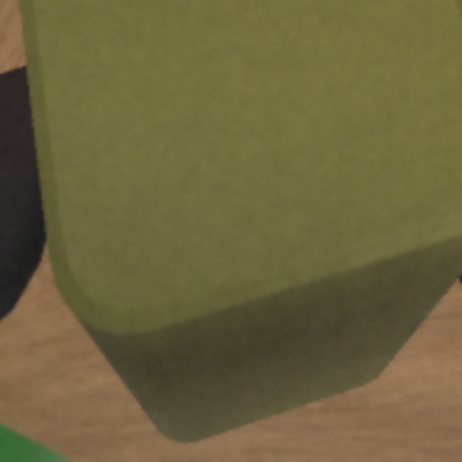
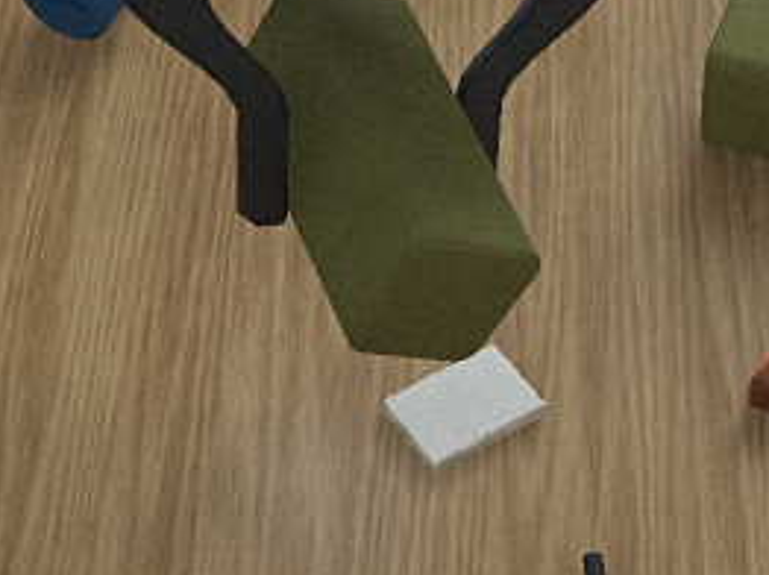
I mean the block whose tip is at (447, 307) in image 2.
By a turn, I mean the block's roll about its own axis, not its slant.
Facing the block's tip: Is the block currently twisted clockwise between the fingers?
Yes
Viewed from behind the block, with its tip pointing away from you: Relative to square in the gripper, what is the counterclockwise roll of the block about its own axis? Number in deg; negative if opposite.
17
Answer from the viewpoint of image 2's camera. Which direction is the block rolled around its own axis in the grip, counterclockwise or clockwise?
Clockwise
